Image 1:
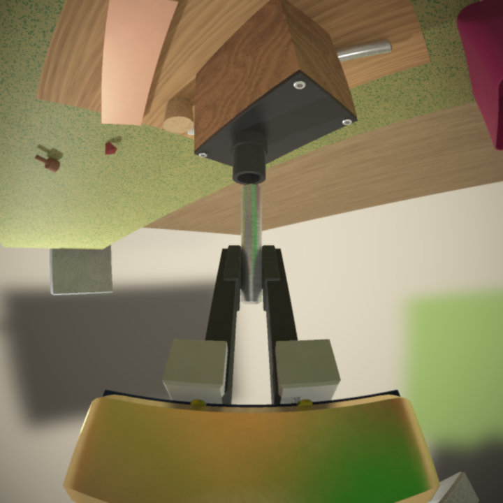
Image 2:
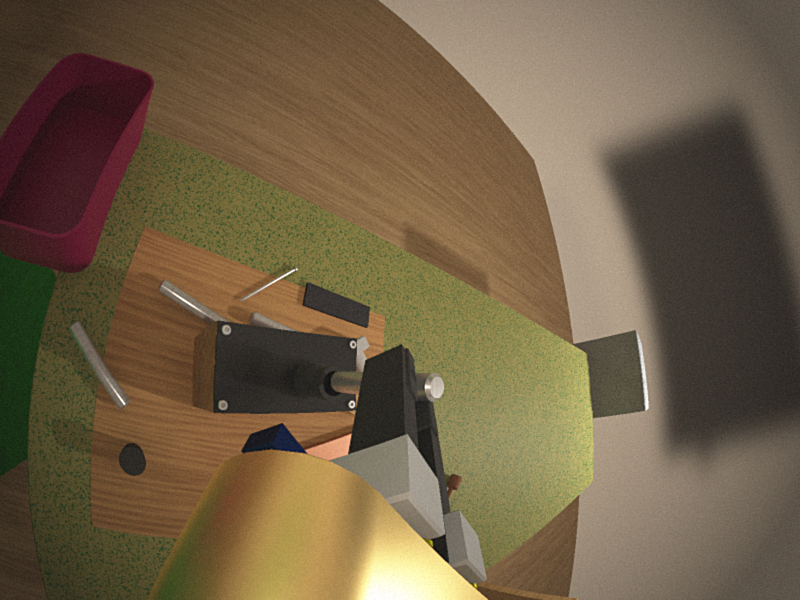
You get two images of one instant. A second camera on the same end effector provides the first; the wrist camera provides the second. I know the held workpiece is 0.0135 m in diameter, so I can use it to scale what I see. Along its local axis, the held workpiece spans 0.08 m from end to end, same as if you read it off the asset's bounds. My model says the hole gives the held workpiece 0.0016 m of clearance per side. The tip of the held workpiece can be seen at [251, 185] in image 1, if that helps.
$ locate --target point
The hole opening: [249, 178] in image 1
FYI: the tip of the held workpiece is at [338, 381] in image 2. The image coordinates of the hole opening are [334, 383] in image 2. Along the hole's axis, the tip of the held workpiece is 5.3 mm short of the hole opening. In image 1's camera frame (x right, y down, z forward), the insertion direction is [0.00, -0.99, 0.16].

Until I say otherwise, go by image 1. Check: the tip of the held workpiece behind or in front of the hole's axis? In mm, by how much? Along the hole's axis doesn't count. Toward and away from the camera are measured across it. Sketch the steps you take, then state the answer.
Image 1: leading end at [251, 185], hole at [249, 178]
Image 2: leading end at [338, 381], hole at [334, 383]
Let g be the gap along the axis, d the offset away from image 1's camera, and s the offset to the right in image 1
s ≈ 1.6 mm
In image 1 it looks 5.1 mm out along the axis: 0.91 g + 0.42 d = 5.1
In image 2 it looks -1.7 mm across the axis (down is positive): -0.69 d - 0.73 s = -1.7
Solving: g = 5.2 mm, d = 0.8 mm
Answer: behind, 0.8 mm
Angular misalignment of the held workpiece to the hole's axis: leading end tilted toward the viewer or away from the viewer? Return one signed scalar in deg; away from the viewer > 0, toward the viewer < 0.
0
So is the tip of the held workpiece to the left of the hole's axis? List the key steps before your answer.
Leading end at [251, 185], hole at [249, 178]
Gap along the axis ≈ 5.3 mm
Pushed straight in, it lands at [251, 178]
Its miss has a component of 2.4 px to the right
Scale that way ≈ 1.44 px/mm
Offset = 2.4 / 1.44 = 1.7 mm
Answer: no
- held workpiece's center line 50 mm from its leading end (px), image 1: [251, 257]
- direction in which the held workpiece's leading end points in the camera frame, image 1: [0.00, -0.99, 0.16]
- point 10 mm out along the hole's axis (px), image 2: [342, 384]
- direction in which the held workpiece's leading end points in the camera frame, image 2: [-0.71, 0.15, 0.69]
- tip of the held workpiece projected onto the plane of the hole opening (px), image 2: [333, 381]
